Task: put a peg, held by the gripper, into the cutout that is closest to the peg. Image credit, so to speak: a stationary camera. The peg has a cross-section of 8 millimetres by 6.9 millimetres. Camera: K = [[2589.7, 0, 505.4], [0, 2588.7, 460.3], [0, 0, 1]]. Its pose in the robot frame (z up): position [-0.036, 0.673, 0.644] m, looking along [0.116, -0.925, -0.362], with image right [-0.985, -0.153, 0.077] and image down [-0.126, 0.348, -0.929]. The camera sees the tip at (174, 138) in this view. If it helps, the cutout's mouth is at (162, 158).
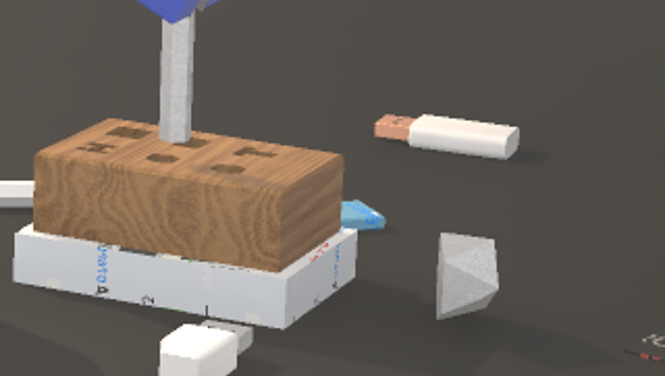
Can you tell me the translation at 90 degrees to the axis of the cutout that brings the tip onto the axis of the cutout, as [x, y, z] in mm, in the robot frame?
[3.1, -0.5, 0.0]
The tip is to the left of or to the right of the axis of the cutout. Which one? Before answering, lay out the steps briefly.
Tip at (174, 138), cutout at (162, 158)
Gap along the axis ≈ 5.5 mm
Pushed straight in, it lands at (174, 160)
Its miss has a component of 11.4 px to the right
Scale that way ≈ 4.0 px/mm
Offset = 11.4 / 4.0 = 2.8 mm
Answer: Right
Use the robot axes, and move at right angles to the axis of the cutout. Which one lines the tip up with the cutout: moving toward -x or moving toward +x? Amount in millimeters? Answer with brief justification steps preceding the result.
Move to the right ≈ -2.9 mm, along [-0.96, -0.26, 0.00]
Move away from the viewer ≈ 1.3 mm, along [0.26, -0.96, 0.00]
x: -2.9 × -0.96 + 1.3 × 0.26 = 3.1 mm
Answer: 3.1 mm +x
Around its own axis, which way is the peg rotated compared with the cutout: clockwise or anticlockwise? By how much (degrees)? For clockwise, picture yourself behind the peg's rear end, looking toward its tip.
Can't tell exactly from this view: probably between 18° clockwise and 13° anticlockwise. I'd look again from closer, or from another side.
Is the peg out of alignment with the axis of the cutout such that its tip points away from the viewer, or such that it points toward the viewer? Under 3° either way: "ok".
ok
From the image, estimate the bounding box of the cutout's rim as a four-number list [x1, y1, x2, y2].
[145, 154, 180, 162]
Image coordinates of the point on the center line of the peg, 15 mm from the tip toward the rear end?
(176, 80)
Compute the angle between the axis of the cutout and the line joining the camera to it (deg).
75
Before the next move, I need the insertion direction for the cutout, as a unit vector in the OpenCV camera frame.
[-0.08, 0.93, 0.36]
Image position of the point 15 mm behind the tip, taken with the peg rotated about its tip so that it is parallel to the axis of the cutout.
(176, 80)
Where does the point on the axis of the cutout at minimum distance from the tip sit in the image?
(163, 137)
